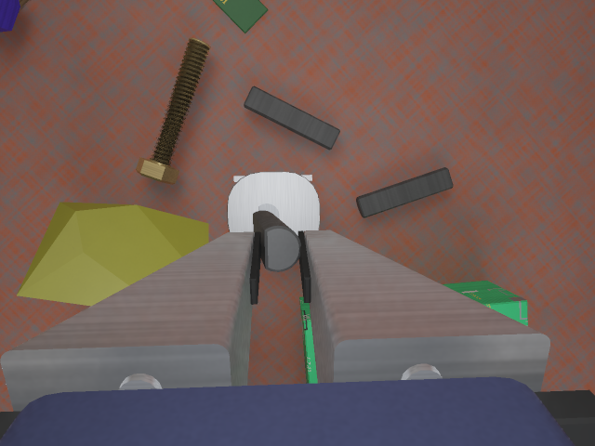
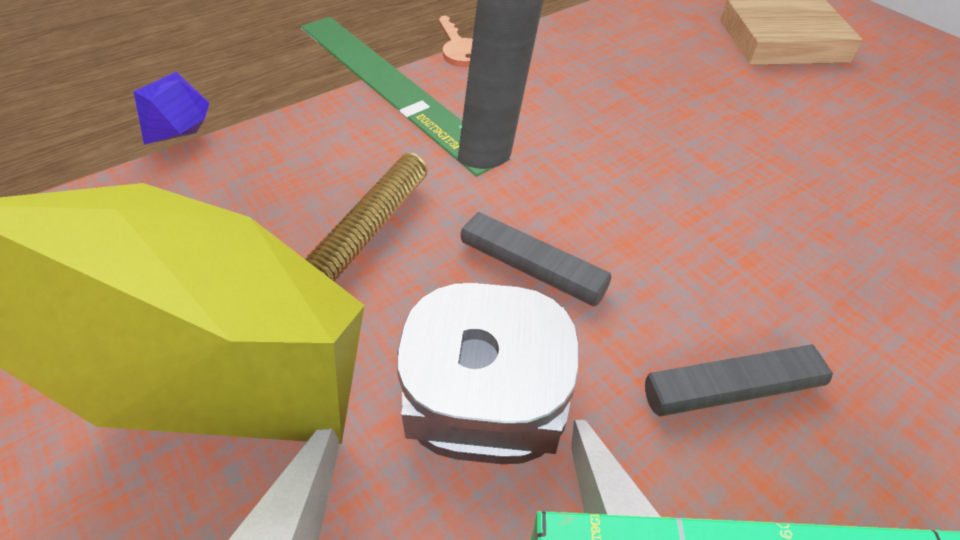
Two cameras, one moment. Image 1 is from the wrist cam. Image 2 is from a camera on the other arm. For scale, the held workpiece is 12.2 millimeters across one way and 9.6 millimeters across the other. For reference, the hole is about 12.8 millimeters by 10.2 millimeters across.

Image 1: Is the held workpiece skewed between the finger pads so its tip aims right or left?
left
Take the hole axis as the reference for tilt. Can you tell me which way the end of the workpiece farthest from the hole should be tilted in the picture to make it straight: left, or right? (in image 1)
Left
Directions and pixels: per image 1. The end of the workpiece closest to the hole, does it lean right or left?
It leans left.
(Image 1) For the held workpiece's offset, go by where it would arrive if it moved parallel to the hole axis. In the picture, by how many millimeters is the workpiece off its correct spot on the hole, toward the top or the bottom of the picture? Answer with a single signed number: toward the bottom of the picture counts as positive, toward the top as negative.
-1.4 mm
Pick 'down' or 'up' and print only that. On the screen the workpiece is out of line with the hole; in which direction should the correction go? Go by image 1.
down
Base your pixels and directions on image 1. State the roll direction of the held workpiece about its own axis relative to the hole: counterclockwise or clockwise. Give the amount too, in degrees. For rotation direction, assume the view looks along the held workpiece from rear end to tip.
0°
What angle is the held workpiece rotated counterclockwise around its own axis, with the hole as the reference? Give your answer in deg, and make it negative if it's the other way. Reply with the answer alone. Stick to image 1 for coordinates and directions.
0
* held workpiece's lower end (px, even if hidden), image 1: [262, 226]
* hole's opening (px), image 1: [266, 216]
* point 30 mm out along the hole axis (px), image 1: [265, 222]
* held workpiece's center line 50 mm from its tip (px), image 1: [277, 248]
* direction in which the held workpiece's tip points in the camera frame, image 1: [-0.15, -0.10, 0.98]
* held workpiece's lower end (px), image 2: [478, 149]
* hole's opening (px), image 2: [474, 348]
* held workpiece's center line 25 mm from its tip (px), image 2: [498, 22]
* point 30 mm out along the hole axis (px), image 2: [476, 272]
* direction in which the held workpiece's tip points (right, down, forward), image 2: [-0.13, 0.64, 0.76]
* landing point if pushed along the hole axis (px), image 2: [475, 343]
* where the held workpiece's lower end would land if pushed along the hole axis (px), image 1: [266, 213]
